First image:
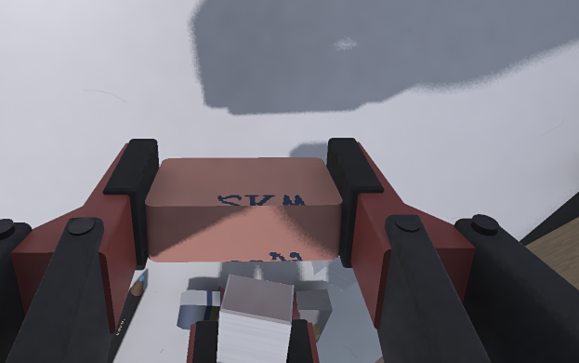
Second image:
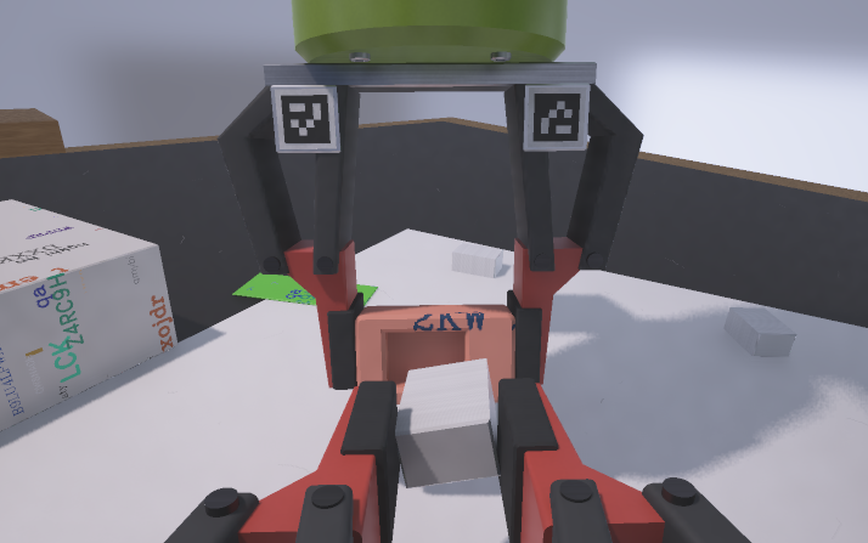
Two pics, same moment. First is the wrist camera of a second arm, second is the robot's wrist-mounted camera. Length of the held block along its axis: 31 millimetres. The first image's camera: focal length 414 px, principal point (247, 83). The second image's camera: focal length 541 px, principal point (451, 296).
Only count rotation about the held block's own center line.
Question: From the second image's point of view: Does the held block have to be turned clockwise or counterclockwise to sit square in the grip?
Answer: clockwise

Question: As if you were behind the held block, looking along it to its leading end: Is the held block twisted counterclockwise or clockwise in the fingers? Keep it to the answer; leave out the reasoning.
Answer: counterclockwise

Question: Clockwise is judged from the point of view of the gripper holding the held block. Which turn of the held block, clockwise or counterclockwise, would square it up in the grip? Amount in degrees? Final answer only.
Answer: clockwise, 10°
